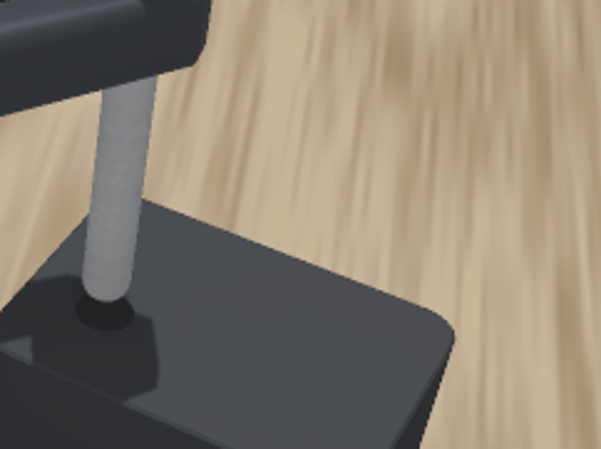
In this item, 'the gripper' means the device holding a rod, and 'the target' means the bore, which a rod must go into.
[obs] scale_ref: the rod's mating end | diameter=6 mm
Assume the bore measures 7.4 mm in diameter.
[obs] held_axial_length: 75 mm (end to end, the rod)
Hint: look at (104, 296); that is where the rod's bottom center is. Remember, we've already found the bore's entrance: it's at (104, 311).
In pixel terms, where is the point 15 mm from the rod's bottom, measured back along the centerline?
(116, 196)
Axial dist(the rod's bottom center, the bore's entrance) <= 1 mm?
yes
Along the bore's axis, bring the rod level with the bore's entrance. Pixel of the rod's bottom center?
(104, 297)
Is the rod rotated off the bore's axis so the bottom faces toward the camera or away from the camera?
toward
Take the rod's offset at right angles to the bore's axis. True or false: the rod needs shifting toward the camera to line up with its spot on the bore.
True
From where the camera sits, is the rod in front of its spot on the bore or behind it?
behind
